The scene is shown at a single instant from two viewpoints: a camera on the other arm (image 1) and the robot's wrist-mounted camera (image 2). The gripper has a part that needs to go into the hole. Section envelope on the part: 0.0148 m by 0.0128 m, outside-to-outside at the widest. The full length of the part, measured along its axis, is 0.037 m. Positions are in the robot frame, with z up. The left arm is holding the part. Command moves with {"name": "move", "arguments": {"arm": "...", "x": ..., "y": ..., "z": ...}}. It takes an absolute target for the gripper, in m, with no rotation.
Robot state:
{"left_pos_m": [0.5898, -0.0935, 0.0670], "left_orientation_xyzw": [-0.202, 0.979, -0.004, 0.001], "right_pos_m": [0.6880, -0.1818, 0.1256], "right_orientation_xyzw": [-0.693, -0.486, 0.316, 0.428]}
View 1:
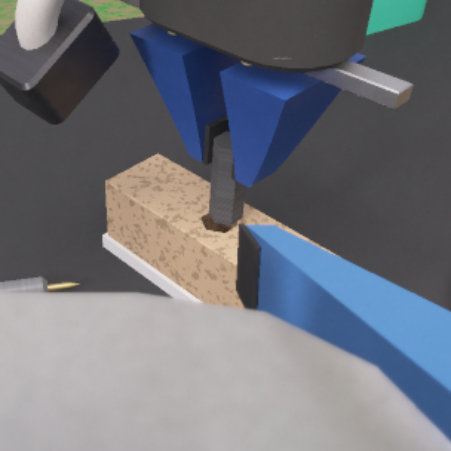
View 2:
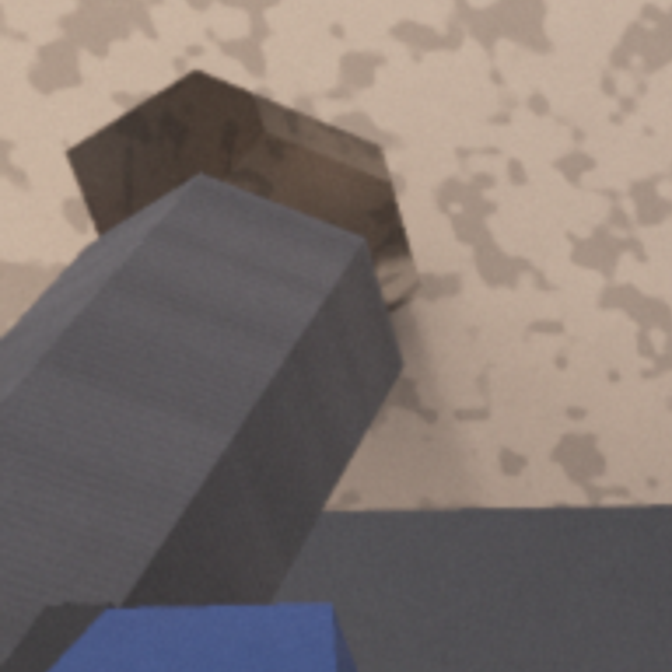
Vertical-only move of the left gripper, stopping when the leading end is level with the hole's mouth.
{"name": "move", "arguments": {"arm": "left", "x": 0.5898, "y": -0.0935, "z": 0.0653}}
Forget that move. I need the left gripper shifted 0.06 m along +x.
{"name": "move", "arguments": {"arm": "left", "x": 0.6498, "y": -0.0935, "z": 0.0670}}
